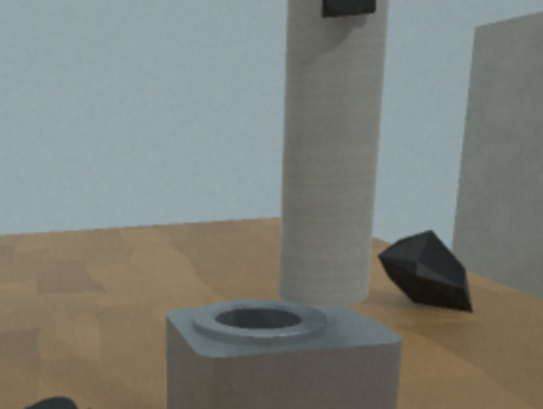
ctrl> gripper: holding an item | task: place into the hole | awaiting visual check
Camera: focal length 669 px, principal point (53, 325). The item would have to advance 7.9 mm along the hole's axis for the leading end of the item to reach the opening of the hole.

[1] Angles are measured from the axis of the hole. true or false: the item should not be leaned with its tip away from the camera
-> true

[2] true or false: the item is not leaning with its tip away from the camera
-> false

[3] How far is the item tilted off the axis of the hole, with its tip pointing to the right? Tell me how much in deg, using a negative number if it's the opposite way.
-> 0

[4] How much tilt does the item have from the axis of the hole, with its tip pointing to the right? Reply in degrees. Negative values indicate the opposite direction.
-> 0

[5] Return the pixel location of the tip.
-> (322, 294)

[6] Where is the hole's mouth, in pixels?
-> (258, 315)

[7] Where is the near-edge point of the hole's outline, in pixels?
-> (255, 327)

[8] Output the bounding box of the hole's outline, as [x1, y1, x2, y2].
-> [215, 304, 302, 327]

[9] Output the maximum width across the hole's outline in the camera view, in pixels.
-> 87 px

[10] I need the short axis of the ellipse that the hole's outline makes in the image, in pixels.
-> 24 px

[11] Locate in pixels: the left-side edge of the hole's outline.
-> (215, 314)

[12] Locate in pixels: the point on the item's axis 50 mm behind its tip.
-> (329, 147)

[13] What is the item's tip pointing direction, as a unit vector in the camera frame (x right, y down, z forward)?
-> [0.08, 0.94, 0.32]

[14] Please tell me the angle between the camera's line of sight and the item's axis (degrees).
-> 73°

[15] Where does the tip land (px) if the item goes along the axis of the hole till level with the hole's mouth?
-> (321, 315)
